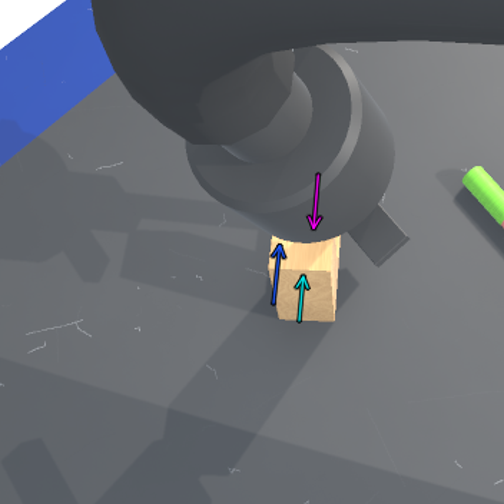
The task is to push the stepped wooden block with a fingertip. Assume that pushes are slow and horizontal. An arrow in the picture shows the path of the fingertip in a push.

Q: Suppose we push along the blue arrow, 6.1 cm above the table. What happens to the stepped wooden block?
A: It slides, and turns clockwise by about 30° (seen from above).
